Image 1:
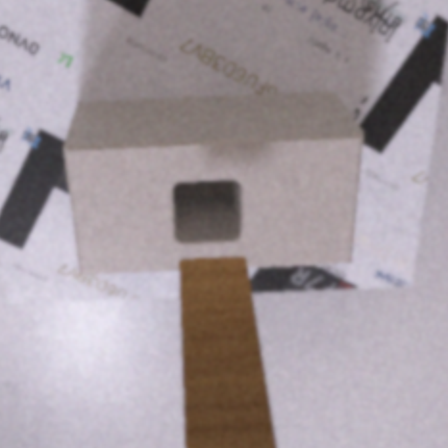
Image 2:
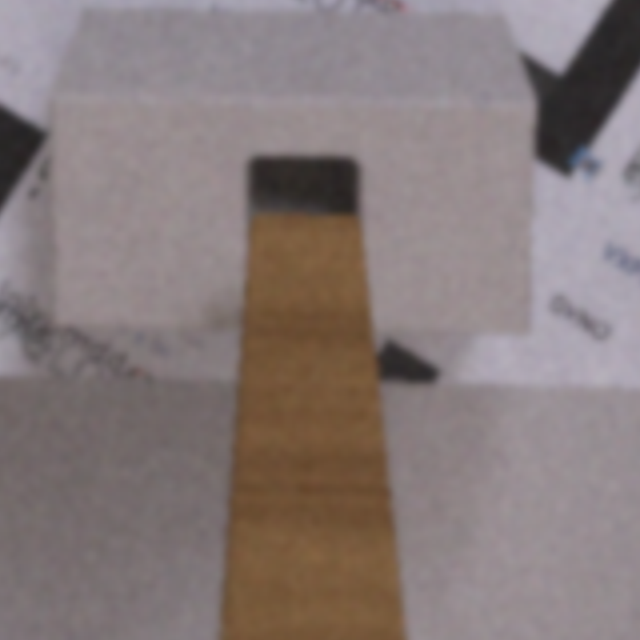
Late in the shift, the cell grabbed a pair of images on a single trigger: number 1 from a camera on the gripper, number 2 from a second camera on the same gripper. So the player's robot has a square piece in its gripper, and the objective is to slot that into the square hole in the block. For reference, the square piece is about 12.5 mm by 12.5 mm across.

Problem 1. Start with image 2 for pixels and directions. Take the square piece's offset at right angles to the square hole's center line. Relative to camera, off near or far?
Near
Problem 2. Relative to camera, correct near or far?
Far
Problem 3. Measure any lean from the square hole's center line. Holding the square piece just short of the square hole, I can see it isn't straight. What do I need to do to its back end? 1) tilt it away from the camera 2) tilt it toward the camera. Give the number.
1
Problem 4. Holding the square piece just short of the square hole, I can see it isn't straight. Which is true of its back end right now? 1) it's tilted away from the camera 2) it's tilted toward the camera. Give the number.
2
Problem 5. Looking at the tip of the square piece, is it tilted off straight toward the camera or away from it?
Away
